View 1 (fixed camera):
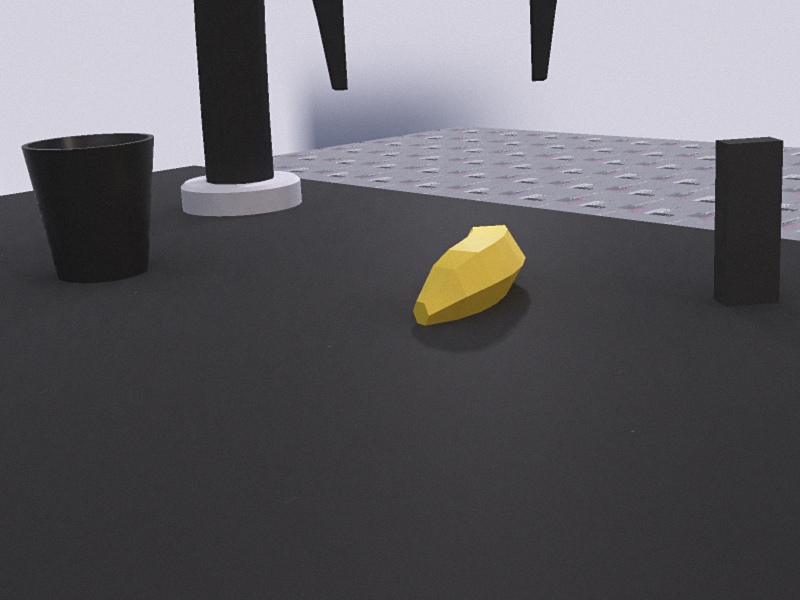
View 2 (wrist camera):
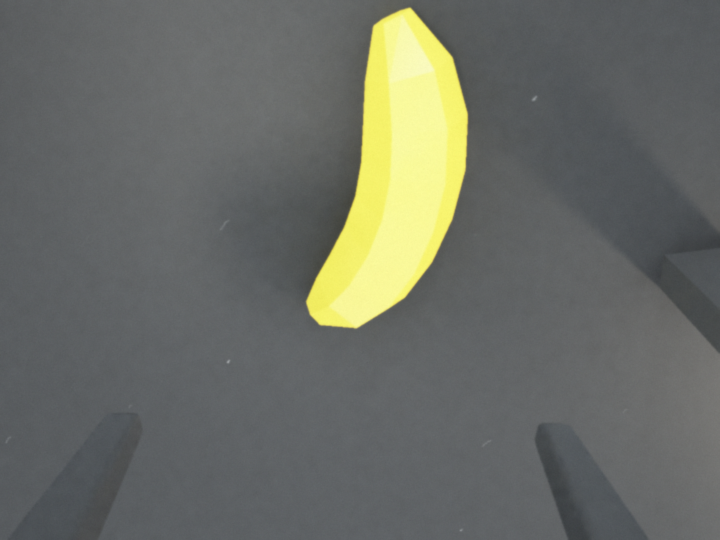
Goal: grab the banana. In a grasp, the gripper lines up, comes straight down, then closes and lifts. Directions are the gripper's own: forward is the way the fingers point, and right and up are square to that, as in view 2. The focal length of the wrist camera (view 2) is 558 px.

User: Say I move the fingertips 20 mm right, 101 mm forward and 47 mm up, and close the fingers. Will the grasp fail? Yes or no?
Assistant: No
